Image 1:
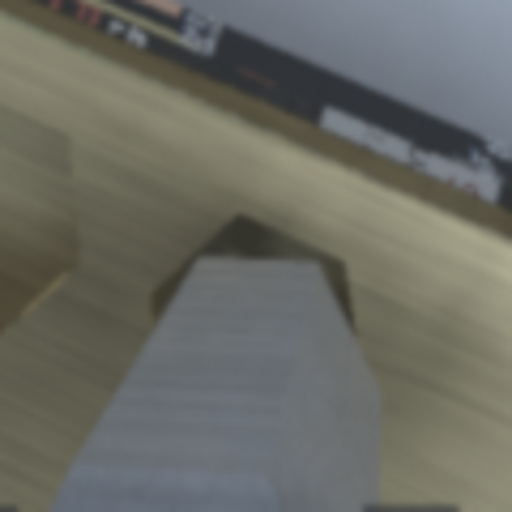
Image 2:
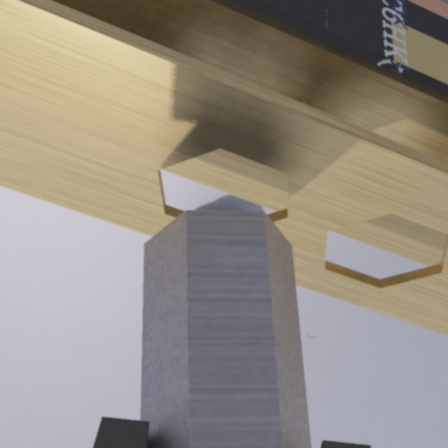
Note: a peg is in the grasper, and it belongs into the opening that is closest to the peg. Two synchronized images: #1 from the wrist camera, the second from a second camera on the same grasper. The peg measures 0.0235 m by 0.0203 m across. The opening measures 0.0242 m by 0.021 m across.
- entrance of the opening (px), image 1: (255, 347)
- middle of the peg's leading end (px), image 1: (257, 388)
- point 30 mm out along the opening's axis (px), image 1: (254, 508)
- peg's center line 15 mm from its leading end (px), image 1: (236, 459)
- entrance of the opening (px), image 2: (224, 194)
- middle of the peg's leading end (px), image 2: (218, 244)
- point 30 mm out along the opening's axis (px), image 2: (209, 366)
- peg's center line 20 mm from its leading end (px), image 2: (223, 367)
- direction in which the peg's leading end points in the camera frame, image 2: [-0.05, -0.78, 0.63]
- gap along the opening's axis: 9.6 mm
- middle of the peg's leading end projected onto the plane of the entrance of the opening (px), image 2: (223, 194)
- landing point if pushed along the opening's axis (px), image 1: (257, 346)
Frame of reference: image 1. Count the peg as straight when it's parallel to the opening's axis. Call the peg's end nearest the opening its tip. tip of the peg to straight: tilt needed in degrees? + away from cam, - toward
-2.7°
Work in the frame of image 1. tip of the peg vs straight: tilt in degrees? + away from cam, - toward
+2.7°
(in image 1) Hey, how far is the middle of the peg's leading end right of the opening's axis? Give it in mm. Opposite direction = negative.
0.2
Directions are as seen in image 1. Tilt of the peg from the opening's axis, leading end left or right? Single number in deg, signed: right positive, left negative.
6.6
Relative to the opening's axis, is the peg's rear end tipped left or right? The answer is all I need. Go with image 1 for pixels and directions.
left
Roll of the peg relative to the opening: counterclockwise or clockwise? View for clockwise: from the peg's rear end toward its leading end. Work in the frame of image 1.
counterclockwise
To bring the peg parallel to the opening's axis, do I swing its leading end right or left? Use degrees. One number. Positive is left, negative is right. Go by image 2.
-6.5
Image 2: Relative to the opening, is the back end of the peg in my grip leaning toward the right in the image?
Yes
